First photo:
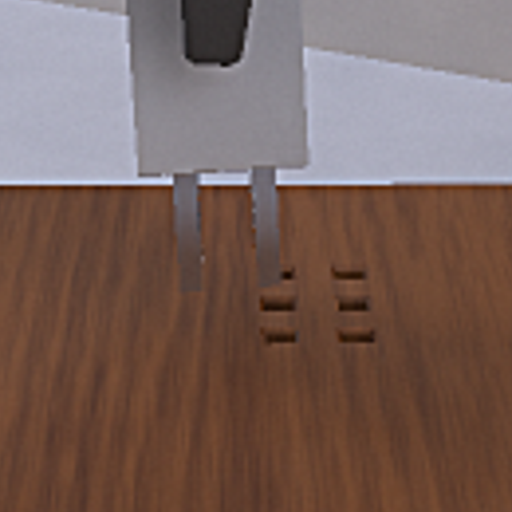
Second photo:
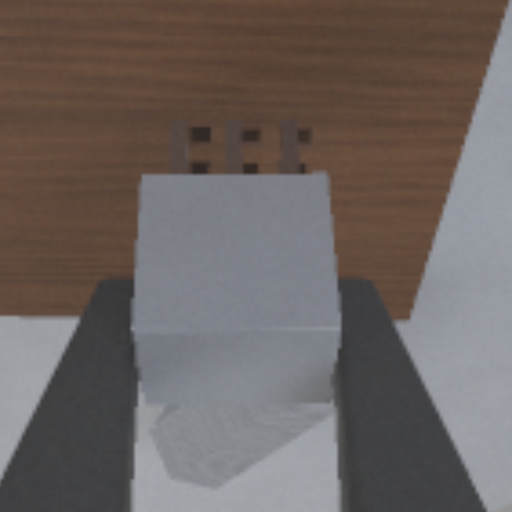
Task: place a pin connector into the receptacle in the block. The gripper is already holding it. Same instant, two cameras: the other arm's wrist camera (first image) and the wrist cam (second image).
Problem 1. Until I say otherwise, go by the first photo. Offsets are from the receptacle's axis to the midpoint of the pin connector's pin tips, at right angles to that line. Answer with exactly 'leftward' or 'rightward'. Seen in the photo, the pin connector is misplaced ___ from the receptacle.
leftward

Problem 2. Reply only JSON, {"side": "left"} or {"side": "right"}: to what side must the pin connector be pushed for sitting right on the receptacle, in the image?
{"side": "right"}

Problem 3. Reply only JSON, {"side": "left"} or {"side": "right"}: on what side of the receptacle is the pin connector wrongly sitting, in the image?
{"side": "left"}

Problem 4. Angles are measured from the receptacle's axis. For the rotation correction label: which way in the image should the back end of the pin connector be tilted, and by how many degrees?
Right, 4°

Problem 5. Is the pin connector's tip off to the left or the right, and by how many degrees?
The right, 4°

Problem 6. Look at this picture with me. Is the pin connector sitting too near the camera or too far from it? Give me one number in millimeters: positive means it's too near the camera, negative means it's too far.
+3 mm

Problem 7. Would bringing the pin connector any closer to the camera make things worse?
Yes
